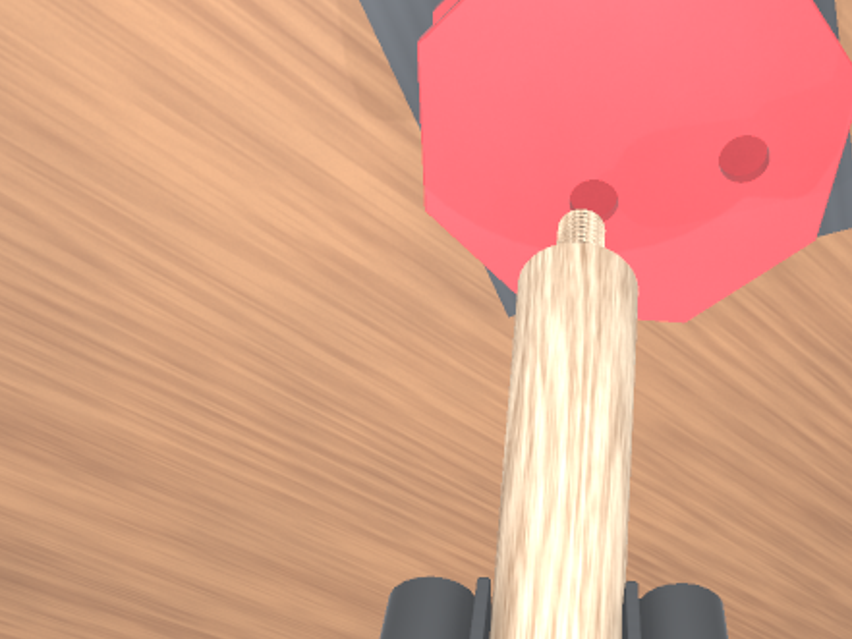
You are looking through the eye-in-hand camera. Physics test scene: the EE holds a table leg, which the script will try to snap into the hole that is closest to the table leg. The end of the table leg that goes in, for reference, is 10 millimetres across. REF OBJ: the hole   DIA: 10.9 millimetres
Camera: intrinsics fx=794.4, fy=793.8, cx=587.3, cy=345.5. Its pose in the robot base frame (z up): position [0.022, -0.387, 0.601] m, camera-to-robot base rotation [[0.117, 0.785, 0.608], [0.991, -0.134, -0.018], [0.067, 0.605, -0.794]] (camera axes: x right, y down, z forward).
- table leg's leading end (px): [581, 228]
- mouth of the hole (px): [593, 202]
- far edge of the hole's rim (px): [593, 223]
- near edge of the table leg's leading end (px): [581, 208]
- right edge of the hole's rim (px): [618, 202]
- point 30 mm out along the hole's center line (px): [594, 278]
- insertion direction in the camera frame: [0.00, -0.62, 0.78]
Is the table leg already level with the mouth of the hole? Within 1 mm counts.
no
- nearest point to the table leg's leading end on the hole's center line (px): [594, 230]
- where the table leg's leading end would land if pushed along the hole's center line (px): [582, 200]
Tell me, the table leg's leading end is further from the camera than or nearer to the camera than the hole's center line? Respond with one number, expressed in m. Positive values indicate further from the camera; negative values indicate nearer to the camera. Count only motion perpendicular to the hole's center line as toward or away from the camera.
-0.0005
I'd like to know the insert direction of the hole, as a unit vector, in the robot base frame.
[-0.01, 0.07, -1.00]
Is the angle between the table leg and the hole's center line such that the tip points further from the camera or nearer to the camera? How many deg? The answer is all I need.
5° nearer
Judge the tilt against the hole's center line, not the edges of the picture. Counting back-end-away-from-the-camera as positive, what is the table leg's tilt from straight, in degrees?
5 degrees
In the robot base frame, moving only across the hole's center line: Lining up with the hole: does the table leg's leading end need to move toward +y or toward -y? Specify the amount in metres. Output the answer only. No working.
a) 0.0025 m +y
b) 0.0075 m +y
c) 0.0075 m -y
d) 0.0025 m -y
a
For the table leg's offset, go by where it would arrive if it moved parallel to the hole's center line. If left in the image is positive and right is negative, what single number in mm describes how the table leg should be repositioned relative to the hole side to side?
-2.6 mm
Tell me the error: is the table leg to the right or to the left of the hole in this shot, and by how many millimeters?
To the left, 2.6 millimeters
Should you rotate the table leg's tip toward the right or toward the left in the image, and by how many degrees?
Toward the left, 2°
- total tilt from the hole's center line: 6°
